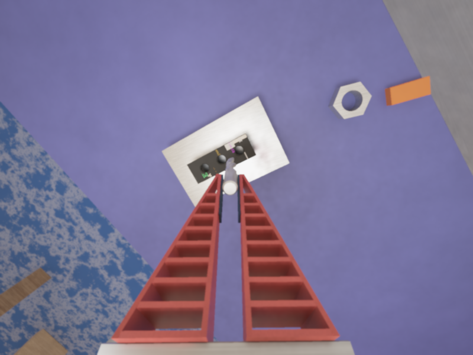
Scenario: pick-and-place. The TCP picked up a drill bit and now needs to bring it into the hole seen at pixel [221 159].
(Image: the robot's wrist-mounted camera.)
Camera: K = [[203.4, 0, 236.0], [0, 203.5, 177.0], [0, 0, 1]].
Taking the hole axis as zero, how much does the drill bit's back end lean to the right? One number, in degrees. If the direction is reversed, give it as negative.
7.4

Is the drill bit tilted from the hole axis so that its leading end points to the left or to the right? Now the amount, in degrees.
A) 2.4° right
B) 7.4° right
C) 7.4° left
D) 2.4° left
C

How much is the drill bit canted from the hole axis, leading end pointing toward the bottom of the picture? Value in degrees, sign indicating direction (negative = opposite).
-0.2

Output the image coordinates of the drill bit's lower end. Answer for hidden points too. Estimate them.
(231, 161)

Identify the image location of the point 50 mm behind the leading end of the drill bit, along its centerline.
(230, 173)

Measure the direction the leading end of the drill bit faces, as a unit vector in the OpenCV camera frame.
[-0.01, -0.28, 0.96]

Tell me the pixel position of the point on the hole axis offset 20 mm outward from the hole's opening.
(218, 163)

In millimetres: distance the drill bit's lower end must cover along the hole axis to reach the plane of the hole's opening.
Unclear from this far: about 8 to 35 mm. A closer look would help.

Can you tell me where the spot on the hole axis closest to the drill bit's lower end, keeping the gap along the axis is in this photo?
(217, 164)

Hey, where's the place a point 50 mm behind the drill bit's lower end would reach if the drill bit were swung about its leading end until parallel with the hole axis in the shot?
(223, 173)

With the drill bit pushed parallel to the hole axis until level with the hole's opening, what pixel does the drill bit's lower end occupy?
(234, 157)
